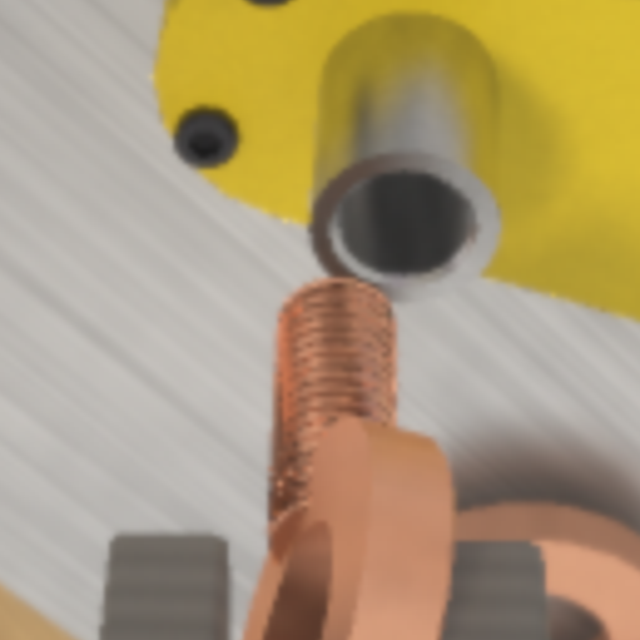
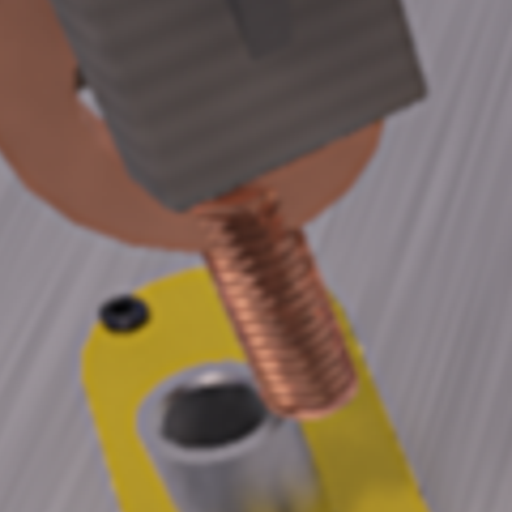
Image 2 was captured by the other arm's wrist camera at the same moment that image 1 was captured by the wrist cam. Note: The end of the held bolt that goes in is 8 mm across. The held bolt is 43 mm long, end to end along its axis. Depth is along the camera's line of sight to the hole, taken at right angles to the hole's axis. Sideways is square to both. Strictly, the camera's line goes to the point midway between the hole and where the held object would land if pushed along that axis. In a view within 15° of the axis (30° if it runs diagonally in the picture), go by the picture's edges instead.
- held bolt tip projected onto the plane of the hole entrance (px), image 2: (314, 396)
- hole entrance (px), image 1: (403, 229)
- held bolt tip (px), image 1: (336, 320)
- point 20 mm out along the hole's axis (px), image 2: (125, 214)
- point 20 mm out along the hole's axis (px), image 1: (397, 440)
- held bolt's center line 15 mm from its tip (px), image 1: (333, 475)
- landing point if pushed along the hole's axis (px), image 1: (337, 313)
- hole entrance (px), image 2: (213, 411)
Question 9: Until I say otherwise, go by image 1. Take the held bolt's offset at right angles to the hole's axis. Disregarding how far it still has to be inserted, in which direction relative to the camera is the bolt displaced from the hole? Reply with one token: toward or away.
away
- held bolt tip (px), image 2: (312, 389)
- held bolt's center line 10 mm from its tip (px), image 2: (274, 295)
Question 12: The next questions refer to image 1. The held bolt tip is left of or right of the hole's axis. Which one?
left
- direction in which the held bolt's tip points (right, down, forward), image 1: [0.11, -0.72, 0.69]
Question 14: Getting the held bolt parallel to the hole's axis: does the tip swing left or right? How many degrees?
right, 1°
